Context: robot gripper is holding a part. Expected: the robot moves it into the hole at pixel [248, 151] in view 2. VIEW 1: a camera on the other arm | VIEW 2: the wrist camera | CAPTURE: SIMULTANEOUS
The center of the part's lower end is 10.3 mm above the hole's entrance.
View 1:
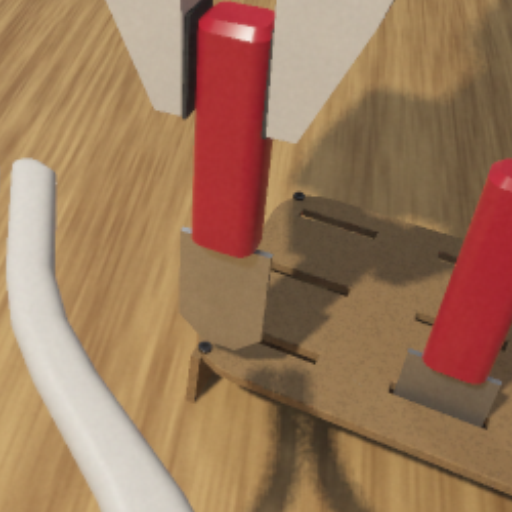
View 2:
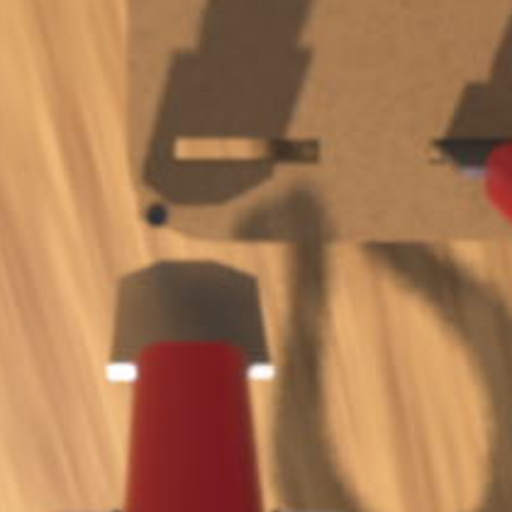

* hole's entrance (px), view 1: (274, 342)
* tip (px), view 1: (218, 343)
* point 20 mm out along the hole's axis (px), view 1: (284, 293)
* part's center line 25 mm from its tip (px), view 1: (223, 281)
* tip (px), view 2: (187, 262)
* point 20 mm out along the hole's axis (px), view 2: (258, 180)
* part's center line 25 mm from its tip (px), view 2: (189, 327)
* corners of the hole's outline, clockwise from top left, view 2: (176, 139), (319, 139), (319, 162), (176, 162)
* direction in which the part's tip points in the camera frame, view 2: [-0.02, -0.30, 0.95]
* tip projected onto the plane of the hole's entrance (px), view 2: (185, 243)
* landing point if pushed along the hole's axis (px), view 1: (215, 367)

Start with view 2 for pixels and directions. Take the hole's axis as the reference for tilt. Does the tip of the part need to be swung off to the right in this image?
No.

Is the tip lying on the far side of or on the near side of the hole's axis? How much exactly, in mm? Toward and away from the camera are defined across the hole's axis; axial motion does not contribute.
far side, 15 mm

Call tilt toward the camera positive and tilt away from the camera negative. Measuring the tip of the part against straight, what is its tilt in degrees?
+4.1°

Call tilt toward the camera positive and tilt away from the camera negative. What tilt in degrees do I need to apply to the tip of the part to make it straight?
-4.1°
